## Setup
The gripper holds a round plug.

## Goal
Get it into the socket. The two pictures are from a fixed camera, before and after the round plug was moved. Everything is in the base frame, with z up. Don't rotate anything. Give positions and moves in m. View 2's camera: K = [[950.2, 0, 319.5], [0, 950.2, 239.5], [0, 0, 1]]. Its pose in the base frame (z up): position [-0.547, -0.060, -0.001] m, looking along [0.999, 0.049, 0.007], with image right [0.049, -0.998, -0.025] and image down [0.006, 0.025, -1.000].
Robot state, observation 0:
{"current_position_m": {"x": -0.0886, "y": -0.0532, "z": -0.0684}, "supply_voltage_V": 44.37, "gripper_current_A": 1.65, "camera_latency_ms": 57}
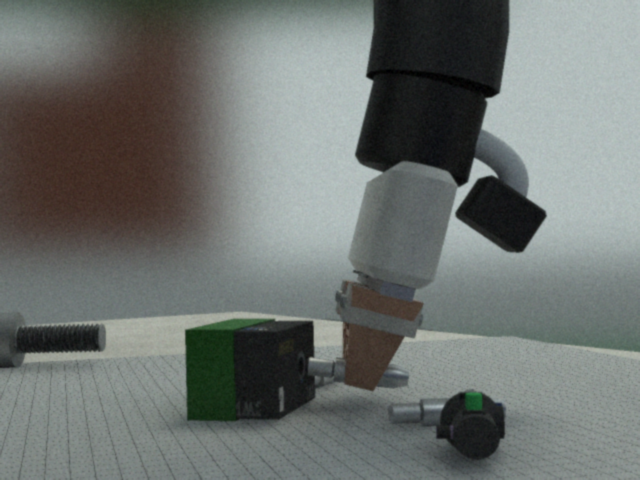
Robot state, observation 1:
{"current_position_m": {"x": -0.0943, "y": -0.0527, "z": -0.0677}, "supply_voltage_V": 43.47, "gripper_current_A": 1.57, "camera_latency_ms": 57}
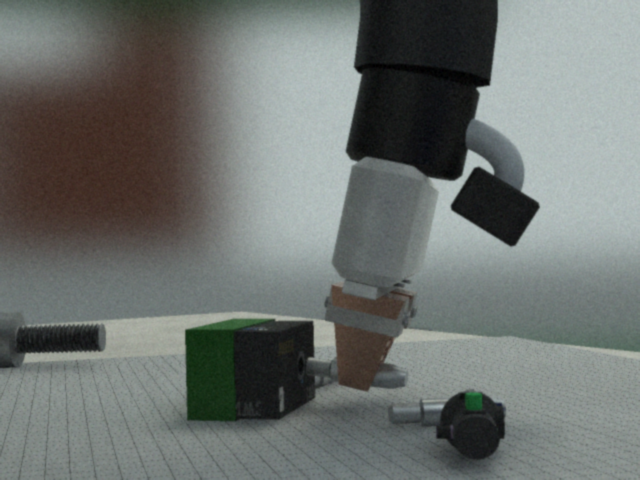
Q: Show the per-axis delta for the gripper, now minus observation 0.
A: {"x": -0.0057, "y": 0.0005, "z": 0.0007}

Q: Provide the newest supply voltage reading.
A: 43.47 V

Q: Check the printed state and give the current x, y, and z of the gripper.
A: {"x": -0.0943, "y": -0.0527, "z": -0.0677}

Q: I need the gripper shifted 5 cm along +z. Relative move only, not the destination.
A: {"x": 0.0000, "y": 0.0000, "z": 0.0500}
